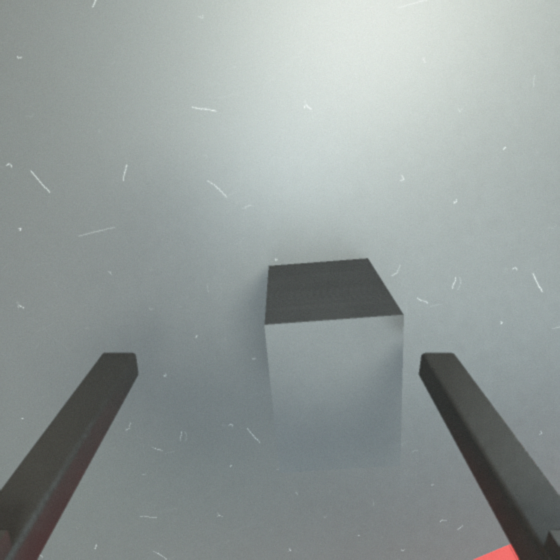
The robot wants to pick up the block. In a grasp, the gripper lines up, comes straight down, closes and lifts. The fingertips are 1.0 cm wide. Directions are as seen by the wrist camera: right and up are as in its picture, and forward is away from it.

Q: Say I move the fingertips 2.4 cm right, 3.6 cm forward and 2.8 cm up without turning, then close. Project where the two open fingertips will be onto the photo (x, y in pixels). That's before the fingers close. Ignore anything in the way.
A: [219, 285] and [447, 285]

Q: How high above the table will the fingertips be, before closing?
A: 4.6 cm

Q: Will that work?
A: No

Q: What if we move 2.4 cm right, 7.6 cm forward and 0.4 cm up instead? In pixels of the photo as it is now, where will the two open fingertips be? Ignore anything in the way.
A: [229, 327] and [417, 327]

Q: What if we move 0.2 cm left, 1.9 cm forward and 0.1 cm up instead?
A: [148, 350] and [397, 351]

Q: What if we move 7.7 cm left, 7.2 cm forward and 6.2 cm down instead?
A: [38, 452] and [229, 452]

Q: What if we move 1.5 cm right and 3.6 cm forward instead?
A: [198, 346] and [424, 347]
